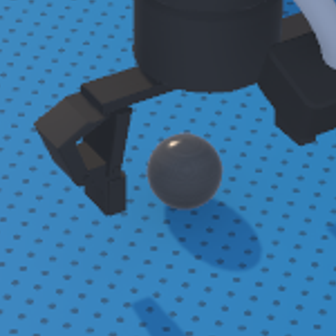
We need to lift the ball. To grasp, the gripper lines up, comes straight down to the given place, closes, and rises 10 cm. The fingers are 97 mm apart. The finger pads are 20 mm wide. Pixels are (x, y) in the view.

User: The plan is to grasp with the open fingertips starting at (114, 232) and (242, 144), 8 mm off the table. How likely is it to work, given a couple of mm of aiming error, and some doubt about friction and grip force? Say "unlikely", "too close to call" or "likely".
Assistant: likely
